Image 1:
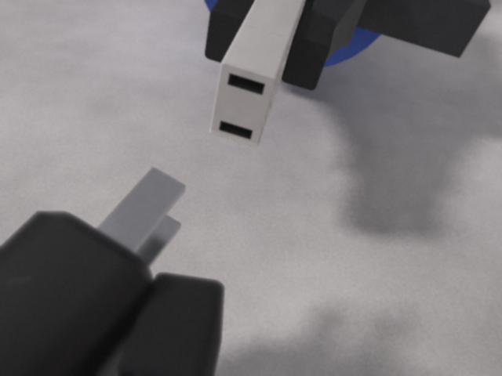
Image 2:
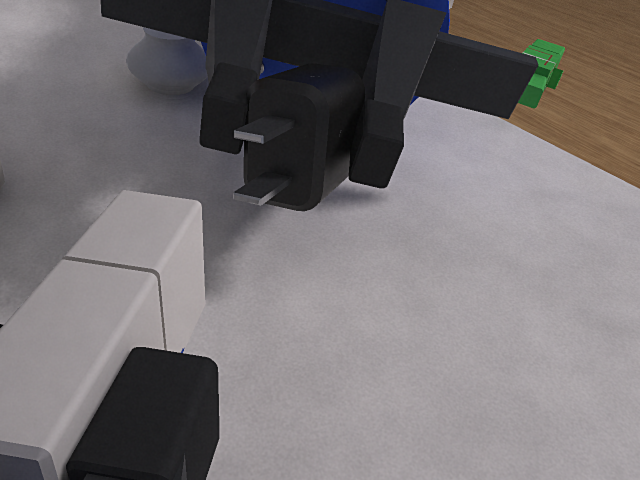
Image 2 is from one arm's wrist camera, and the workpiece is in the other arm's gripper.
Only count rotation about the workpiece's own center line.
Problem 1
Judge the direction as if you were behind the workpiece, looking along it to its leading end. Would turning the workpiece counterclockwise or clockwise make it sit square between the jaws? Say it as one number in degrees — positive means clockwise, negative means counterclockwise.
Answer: -10

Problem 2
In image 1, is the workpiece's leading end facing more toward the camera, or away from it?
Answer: away

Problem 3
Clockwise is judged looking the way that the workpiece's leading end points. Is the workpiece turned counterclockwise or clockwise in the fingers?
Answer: clockwise

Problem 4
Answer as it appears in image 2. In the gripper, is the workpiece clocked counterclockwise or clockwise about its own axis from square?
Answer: counterclockwise
